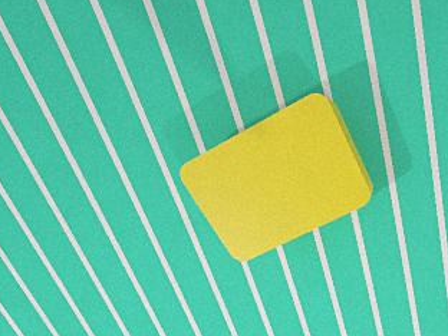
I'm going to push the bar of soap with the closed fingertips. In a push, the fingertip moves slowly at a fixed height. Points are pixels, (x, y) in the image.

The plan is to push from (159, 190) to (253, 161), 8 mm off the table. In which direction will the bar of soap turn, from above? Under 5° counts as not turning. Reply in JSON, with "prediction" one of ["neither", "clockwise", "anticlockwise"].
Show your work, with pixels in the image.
In the image, it goes mostly right.
The center of mass is at (283, 182).
The push's line passes above the center of mass.
Pushing right, above the center of mass, turns it clockwise.
Answer: {"prediction": "clockwise"}
